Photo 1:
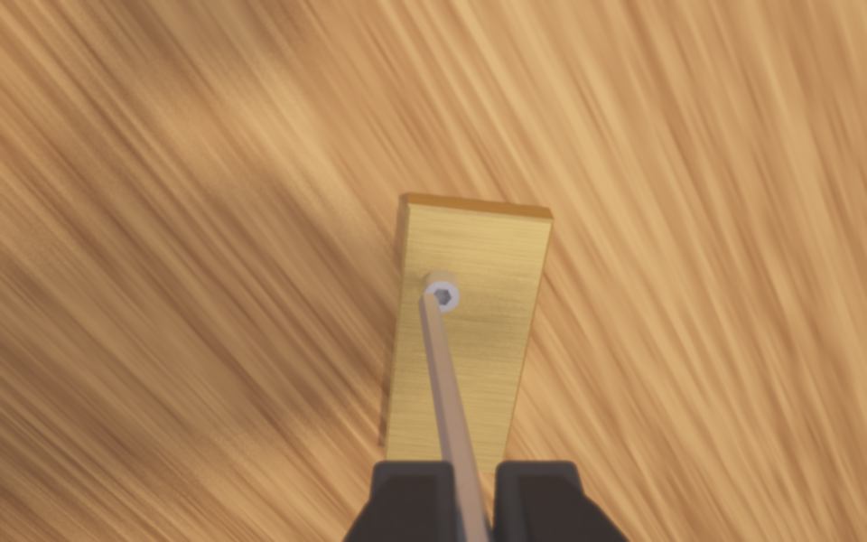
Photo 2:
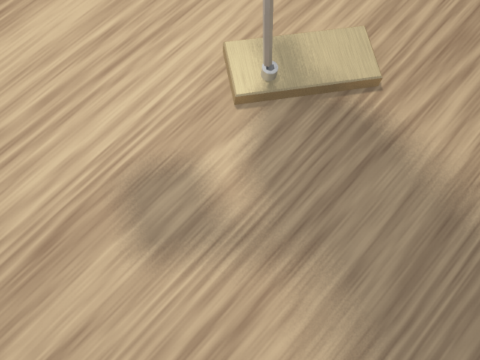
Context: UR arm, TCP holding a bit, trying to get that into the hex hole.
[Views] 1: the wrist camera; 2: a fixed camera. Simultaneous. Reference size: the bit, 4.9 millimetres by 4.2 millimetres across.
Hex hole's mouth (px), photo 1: (441, 297)
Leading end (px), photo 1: (428, 301)
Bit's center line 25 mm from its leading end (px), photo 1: (438, 352)
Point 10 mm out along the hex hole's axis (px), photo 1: (441, 317)
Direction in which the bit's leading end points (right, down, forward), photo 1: [-0.09, -0.37, 0.92]
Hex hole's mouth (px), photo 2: (270, 67)
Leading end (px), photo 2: (267, 63)
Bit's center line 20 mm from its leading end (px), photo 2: (267, 36)
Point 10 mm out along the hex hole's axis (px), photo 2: (272, 56)
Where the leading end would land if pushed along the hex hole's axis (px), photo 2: (265, 73)
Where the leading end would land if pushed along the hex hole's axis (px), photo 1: (429, 284)
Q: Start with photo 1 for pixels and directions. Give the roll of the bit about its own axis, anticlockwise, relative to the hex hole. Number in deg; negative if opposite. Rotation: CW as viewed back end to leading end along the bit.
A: 6
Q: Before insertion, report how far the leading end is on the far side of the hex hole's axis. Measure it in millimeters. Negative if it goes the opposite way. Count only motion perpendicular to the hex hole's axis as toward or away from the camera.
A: -3.4
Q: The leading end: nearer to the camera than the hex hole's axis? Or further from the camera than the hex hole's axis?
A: Nearer
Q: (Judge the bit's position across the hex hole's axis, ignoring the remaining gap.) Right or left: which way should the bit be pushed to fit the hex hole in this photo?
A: It should be pushed to the right.
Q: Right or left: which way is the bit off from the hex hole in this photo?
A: It's off to the left.
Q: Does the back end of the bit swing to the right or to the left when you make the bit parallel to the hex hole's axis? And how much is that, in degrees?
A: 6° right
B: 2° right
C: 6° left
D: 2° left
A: C
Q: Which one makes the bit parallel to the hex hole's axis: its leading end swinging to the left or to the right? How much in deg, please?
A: 6° right
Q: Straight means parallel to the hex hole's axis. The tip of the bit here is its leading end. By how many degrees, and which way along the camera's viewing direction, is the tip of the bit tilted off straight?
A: 5° away from the camera
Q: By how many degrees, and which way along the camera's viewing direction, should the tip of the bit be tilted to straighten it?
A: 5° toward the camera
